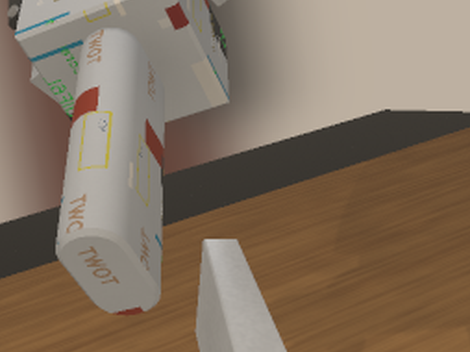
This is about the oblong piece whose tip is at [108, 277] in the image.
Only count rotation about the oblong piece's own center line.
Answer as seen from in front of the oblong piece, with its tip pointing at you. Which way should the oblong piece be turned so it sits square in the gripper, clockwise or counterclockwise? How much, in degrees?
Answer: Counterclockwise, 19 degrees

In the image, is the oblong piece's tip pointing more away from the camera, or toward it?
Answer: Toward

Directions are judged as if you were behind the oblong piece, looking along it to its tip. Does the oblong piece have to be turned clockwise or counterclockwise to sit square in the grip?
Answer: Clockwise
